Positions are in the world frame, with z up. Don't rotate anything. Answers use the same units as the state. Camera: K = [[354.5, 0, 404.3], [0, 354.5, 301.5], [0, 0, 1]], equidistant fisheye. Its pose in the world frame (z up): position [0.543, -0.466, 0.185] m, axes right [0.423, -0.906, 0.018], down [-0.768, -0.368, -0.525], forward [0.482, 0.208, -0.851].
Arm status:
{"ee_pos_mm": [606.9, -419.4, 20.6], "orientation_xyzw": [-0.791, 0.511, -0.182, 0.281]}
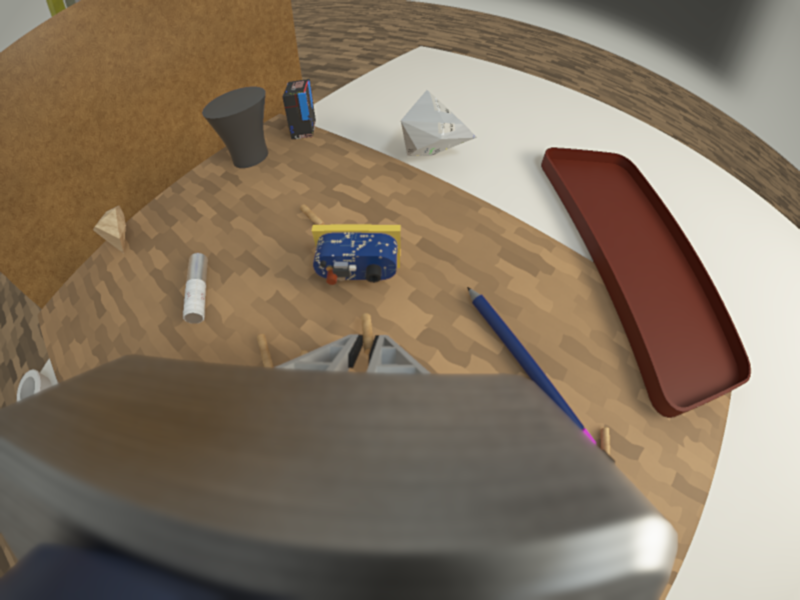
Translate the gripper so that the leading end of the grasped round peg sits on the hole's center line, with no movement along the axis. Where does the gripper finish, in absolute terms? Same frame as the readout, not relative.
[608.2, -422.3, 26.4]

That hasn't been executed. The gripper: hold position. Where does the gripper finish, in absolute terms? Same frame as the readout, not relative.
[606.9, -419.4, 20.6]
